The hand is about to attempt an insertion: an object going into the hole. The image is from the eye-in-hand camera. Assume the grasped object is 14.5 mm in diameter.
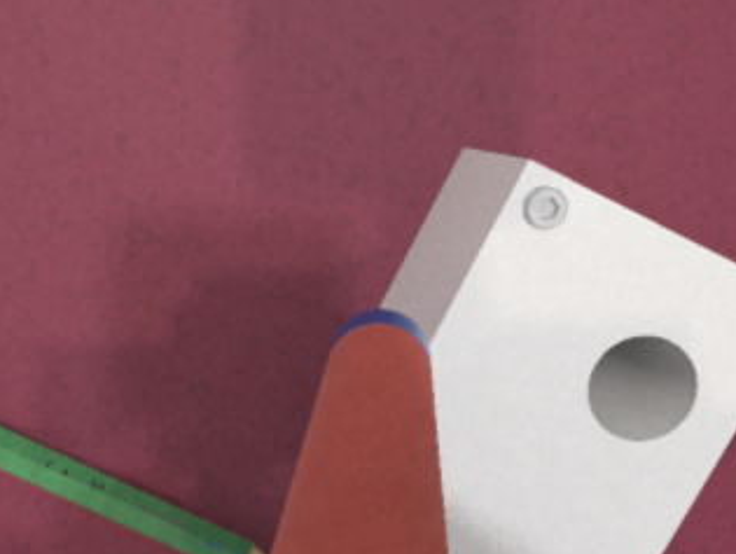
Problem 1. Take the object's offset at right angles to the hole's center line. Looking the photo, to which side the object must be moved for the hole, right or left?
Right
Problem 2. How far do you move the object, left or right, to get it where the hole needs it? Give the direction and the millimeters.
43.6 mm right
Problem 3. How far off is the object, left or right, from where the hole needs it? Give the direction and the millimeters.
43.6 mm left
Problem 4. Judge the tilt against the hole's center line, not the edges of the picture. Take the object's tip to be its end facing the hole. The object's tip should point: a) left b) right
a
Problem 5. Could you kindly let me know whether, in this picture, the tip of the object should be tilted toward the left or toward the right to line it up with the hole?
The tip should be tilted toward the left.
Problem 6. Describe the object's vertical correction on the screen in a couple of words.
Move it down
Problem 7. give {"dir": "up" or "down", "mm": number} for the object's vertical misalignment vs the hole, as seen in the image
{"dir": "up", "mm": 8.3}
